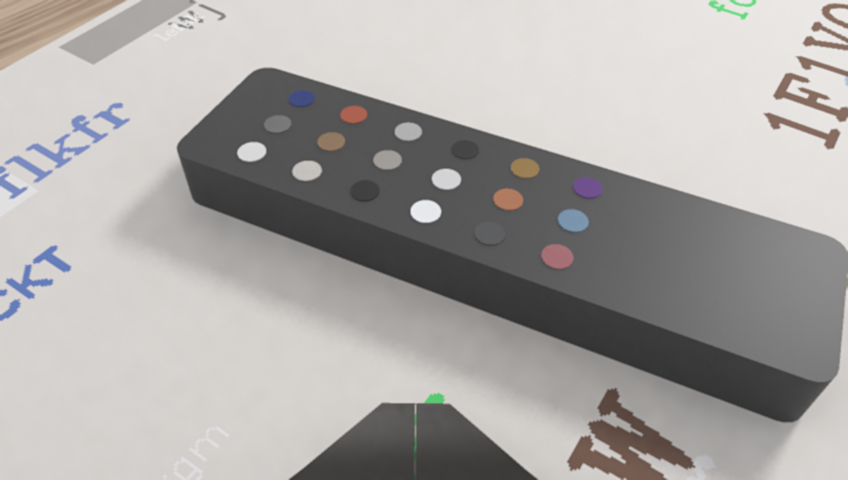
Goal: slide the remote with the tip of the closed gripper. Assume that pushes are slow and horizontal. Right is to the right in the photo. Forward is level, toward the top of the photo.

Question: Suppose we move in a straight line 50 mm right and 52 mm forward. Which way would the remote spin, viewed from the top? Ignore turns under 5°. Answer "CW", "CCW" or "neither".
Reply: CCW
